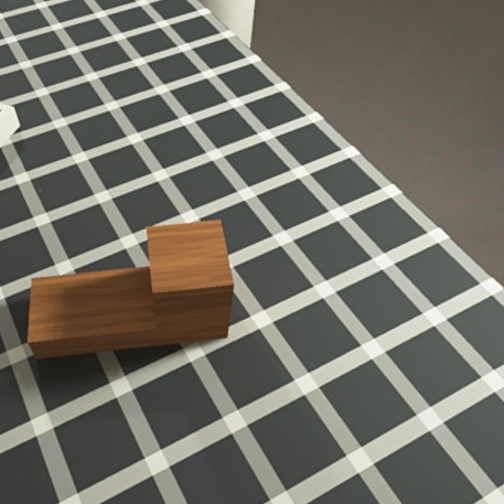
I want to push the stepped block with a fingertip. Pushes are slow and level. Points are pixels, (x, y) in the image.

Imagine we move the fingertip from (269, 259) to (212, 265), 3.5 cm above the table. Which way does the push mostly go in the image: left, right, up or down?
left

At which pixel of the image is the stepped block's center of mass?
(151, 294)

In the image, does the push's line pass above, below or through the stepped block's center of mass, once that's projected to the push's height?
Through it

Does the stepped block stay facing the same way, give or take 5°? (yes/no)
yes
